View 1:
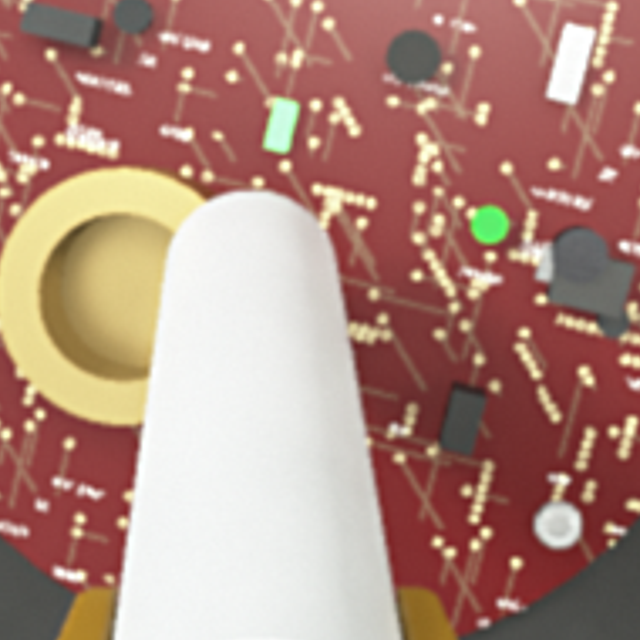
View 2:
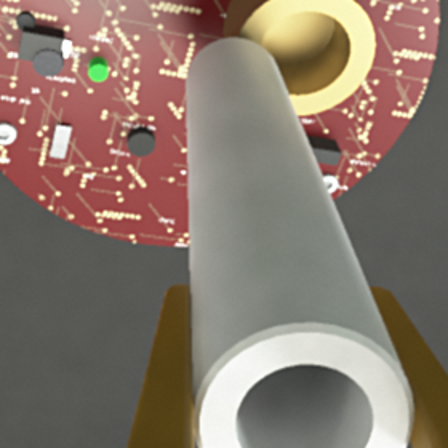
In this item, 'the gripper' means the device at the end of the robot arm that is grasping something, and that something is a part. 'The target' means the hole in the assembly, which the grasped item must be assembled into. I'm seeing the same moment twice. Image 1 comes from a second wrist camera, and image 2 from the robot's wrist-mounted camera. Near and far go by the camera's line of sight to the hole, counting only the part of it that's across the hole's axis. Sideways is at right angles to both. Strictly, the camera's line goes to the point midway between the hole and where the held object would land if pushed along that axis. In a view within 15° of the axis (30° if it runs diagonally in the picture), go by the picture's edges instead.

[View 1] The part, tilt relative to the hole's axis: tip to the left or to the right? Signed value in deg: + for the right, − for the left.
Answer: -6
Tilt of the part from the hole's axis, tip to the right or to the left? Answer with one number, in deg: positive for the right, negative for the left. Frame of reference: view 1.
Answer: -6
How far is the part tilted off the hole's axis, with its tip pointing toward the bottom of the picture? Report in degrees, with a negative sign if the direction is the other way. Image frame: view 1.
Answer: -13
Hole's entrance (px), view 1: [121, 297]
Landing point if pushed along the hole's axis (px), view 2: [229, 71]
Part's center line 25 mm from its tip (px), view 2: [240, 119]
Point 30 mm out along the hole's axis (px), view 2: [337, 120]
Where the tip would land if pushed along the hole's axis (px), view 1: [255, 269]
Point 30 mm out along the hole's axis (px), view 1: [78, 322]
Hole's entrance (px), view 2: [304, 54]
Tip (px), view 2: [232, 83]
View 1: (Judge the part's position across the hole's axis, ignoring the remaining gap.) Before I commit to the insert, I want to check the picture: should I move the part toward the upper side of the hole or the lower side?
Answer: Move it toward the lower side in the picture.
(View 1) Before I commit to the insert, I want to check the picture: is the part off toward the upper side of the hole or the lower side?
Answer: It's off toward the upper side in the picture.
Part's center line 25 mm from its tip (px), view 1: [252, 337]
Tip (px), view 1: [251, 273]
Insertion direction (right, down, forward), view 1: [0.10, -0.09, 0.99]
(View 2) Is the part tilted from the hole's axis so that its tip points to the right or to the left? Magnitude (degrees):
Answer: 0 degrees
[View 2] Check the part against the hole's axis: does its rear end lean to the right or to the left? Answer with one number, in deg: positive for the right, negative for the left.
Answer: 0
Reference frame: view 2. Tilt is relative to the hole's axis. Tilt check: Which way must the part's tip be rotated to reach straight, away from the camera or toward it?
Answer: The tip must be rotated 14° toward the camera.
